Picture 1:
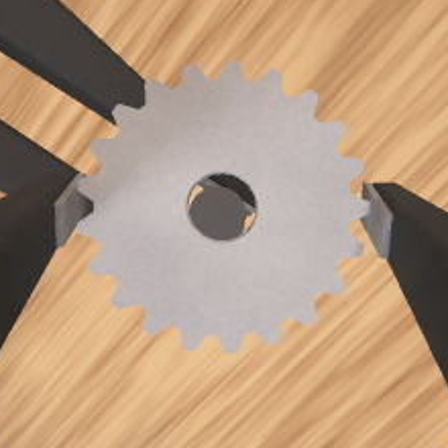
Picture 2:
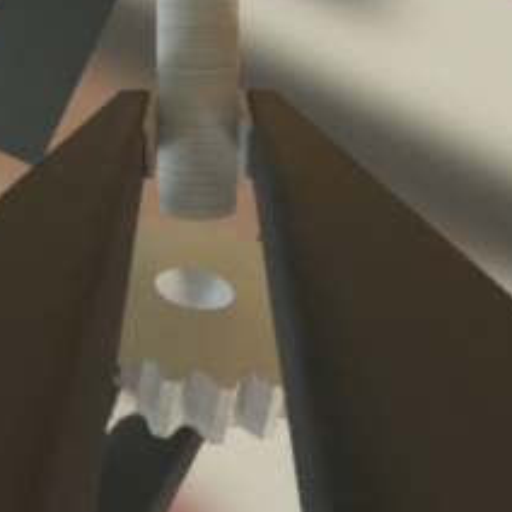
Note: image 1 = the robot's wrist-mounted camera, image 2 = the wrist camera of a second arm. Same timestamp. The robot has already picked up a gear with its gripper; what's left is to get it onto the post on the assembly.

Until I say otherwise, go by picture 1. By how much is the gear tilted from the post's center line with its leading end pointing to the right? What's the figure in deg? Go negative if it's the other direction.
1
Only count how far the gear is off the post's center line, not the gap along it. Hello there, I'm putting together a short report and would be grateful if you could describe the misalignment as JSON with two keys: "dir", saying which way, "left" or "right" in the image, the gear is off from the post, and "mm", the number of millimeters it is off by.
{"dir": "right", "mm": 1.1}
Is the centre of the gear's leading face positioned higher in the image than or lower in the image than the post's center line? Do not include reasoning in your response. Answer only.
lower
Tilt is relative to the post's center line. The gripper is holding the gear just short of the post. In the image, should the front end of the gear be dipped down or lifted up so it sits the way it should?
down
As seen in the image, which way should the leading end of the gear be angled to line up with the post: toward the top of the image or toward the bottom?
bottom
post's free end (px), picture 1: (217, 214)
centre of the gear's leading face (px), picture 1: (222, 207)
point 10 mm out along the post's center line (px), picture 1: (217, 205)
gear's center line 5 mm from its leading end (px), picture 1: (222, 207)
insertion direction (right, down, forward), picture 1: [0.03, 0.21, 0.98]
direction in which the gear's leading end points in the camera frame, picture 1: [0.04, 0.00, 1.00]
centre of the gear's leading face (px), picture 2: (194, 287)
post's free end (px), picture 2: (198, 208)
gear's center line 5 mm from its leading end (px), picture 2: (189, 312)
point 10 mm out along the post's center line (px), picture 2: (198, 264)
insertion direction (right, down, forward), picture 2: [0.00, -0.98, -0.20]
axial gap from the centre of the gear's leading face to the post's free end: 0.0149 m
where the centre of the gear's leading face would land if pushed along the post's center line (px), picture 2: (194, 205)
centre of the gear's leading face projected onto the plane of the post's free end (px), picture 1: (222, 220)
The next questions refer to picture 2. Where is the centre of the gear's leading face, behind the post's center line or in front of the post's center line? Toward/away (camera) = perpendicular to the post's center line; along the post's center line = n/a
behind
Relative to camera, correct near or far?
Near
